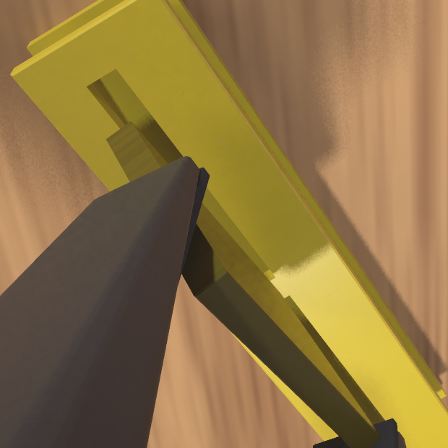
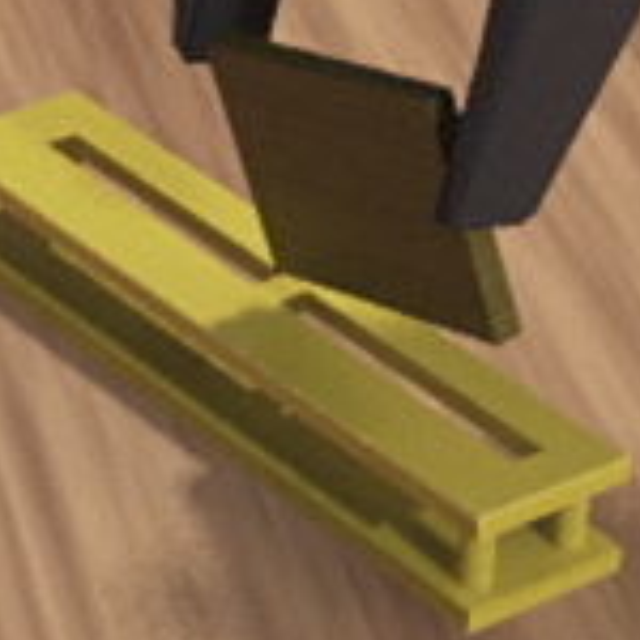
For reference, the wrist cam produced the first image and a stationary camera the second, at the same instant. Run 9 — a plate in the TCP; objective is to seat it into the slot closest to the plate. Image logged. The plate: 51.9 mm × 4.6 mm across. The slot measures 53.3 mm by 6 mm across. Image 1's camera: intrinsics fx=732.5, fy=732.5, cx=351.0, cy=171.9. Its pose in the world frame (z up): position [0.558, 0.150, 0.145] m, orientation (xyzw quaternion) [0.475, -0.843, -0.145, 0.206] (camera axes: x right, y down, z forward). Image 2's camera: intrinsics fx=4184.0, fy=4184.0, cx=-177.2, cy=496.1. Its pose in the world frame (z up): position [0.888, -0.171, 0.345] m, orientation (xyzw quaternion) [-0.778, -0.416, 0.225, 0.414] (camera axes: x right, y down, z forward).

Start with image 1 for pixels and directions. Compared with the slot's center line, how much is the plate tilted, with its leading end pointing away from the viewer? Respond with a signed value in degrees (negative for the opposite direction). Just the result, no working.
-6
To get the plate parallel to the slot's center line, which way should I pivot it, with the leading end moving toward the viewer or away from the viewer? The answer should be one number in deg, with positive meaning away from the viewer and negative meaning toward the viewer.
6
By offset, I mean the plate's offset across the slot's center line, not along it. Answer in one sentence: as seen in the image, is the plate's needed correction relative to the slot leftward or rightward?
Its needed correction is leftward.
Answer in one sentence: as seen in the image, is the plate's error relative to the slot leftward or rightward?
Its error is rightward.
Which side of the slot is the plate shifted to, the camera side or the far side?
The far side, 1 mm.
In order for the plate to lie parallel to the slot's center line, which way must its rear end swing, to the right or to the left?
Left
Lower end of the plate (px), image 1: (205, 226)
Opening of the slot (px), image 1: (189, 190)
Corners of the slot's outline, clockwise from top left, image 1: (86, 86), (115, 68), (275, 277), (250, 291)
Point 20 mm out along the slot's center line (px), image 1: (191, 246)
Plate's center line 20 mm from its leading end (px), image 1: (250, 295)
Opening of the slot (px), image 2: (407, 373)
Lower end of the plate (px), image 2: (395, 301)
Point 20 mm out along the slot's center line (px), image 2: (417, 255)
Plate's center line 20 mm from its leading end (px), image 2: (358, 181)
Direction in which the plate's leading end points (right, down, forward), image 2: [0.32, 0.83, 0.45]
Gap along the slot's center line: 12 mm
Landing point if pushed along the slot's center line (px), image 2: (389, 369)
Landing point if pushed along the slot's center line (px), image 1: (203, 195)
